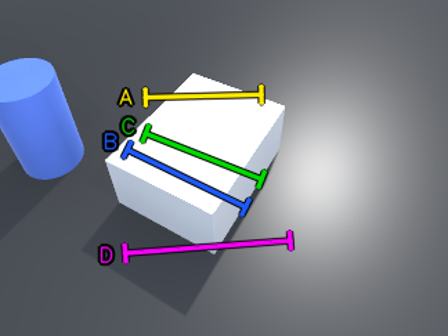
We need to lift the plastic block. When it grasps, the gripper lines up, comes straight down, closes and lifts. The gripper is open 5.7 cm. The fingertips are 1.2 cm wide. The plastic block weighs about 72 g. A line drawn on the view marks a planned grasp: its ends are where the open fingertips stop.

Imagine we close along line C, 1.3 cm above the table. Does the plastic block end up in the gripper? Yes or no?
Yes
